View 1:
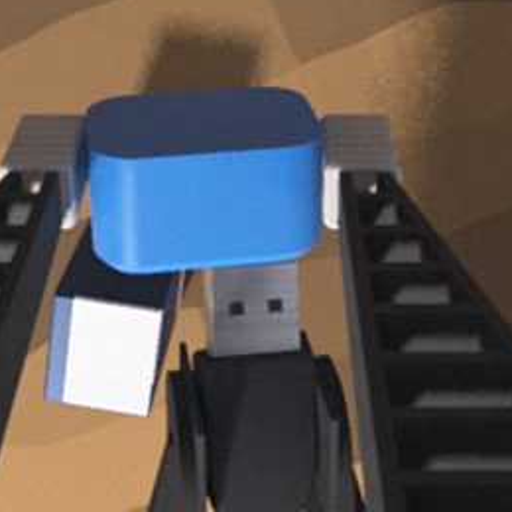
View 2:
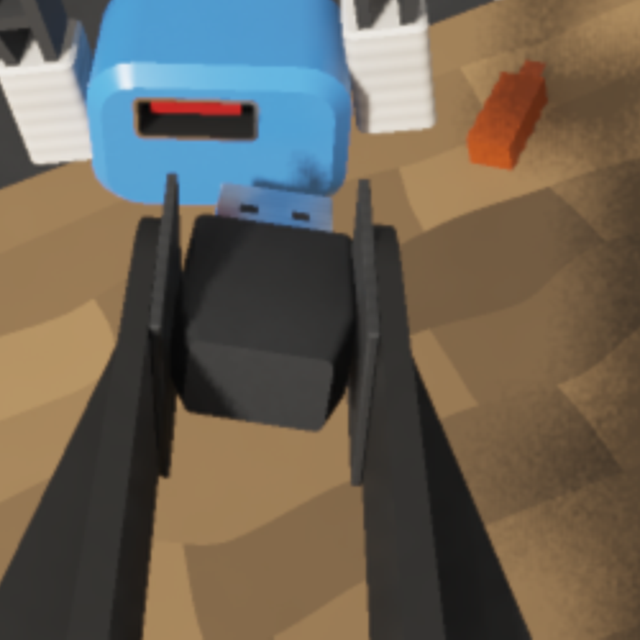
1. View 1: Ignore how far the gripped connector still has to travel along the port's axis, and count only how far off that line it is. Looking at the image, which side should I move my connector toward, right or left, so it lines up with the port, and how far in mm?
Left, 7.7 mm
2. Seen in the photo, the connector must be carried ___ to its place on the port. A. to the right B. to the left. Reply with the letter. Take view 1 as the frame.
B
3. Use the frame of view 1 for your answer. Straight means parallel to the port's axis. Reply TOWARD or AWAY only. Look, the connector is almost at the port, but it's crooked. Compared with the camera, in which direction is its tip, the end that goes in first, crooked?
AWAY
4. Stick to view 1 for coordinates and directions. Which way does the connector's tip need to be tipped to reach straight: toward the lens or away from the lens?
Toward the lens, by 20°.
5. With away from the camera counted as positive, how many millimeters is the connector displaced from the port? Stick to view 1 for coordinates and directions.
8.0 mm
